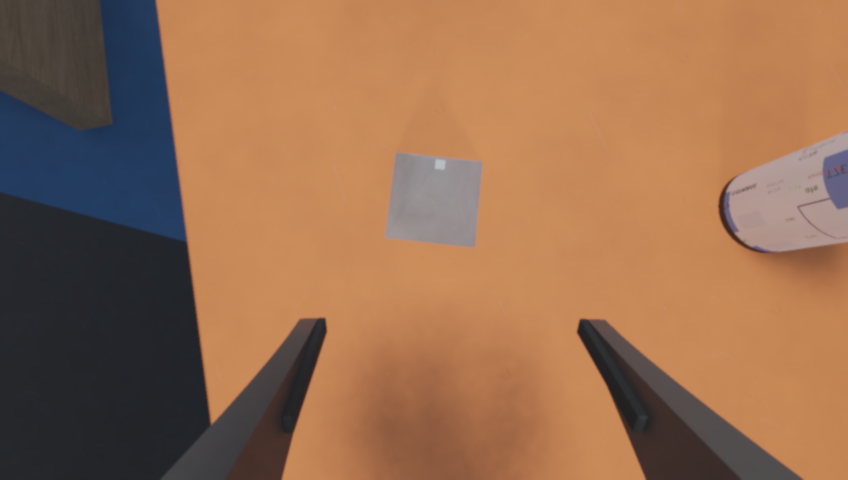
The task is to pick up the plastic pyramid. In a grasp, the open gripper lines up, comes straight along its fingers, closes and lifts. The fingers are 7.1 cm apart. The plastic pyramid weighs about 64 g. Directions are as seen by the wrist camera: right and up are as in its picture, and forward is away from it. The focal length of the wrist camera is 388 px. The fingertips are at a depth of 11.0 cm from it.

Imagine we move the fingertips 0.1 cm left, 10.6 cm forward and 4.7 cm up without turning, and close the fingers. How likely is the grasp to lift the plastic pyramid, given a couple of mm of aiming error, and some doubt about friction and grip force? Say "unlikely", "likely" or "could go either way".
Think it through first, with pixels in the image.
Open fingertips: (373, 198) and (500, 199)
Their height above the table: 2.7 cm
Way in: clear.
The fingers overlap it by 1.3 cm from their tips.
Width at the pads: 3.3 cm
Once gripped, the pads press on it about 25° from head-on.
Weight: about 64 g
Center of mass: (435, 191)
The pads can hold that.
Answer: likely

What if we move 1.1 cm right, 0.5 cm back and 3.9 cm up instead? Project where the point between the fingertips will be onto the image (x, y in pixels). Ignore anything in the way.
(496, 185)

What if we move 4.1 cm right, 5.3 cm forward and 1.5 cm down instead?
(541, 333)

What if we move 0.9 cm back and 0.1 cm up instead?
(455, 328)

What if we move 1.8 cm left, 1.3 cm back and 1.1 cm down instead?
(386, 380)

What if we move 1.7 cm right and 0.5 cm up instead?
(514, 305)

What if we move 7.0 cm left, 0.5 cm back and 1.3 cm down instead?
(193, 376)

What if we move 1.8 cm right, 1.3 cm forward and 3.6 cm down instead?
(508, 428)

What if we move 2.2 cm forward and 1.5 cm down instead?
(448, 355)
